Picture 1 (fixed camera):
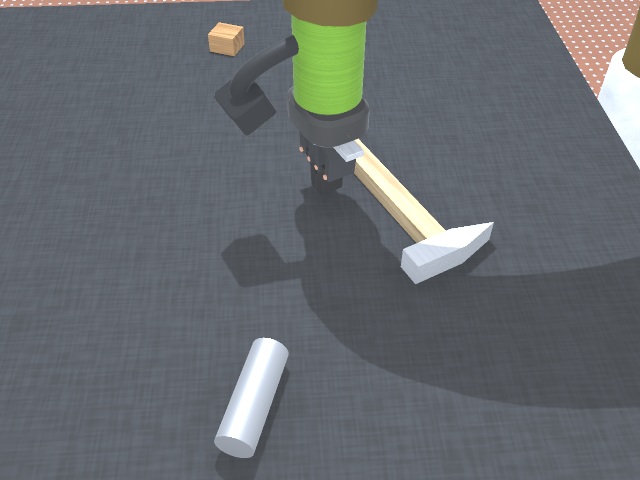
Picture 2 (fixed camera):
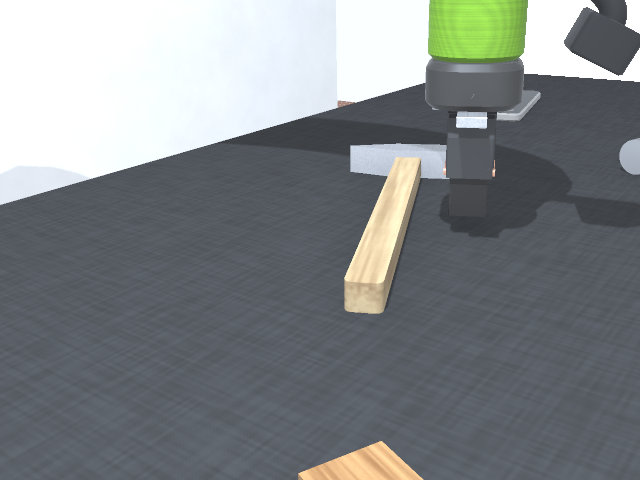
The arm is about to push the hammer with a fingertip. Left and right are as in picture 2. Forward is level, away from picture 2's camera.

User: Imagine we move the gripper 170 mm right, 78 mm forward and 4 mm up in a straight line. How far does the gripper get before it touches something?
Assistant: All the way
